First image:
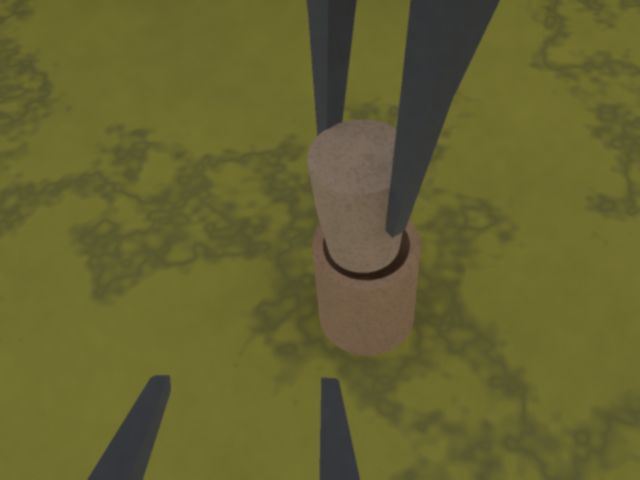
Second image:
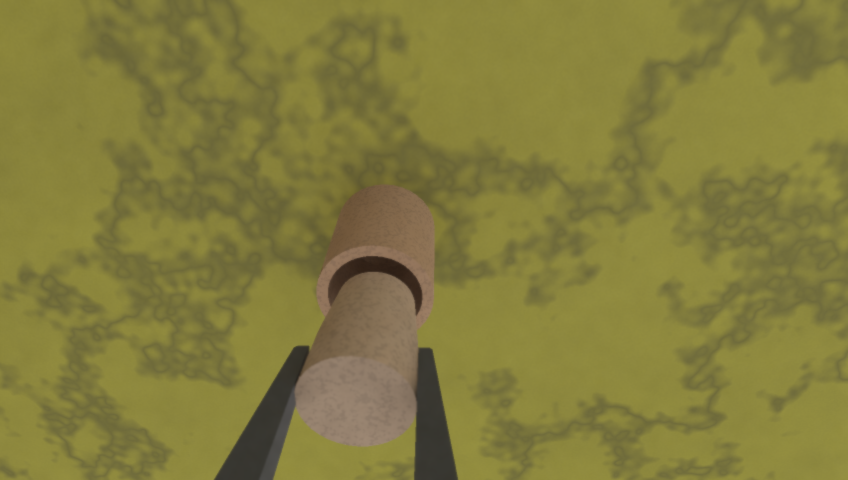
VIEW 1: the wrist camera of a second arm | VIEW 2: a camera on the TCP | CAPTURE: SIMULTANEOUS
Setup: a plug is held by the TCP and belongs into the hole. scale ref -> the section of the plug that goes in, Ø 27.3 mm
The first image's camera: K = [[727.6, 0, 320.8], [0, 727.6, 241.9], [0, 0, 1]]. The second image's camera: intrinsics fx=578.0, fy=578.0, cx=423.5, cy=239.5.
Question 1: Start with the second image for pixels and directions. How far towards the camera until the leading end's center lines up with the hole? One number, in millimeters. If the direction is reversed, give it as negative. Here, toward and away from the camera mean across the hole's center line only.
+1.3
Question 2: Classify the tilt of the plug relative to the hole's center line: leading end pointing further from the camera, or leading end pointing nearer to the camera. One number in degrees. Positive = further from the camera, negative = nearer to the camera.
-1
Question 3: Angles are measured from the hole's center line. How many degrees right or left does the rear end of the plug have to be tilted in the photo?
2° right.
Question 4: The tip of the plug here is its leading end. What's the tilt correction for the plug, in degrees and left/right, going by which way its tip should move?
2° left
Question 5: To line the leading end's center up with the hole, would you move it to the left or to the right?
left
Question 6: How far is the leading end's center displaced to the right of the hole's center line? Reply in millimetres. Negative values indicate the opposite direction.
+0.7
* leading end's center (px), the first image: (363, 243)
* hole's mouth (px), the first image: (366, 244)
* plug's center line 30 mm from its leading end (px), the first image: (360, 178)
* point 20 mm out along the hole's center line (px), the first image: (366, 204)
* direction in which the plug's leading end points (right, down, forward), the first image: [0.08, 0.62, 0.78]
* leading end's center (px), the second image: (376, 304)
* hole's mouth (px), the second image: (375, 296)
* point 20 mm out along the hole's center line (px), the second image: (368, 339)
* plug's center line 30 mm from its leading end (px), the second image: (361, 375)
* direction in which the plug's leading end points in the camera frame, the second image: [0.05, -0.49, 0.87]
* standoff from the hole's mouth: 2.1 mm
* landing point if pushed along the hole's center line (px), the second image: (376, 300)
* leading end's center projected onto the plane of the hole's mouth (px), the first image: (363, 247)
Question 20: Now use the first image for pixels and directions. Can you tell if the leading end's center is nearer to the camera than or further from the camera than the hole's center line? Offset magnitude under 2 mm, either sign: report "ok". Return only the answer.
ok
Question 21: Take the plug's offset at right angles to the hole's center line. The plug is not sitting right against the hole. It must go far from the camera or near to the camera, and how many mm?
Far from the camera, by 1.2 mm.
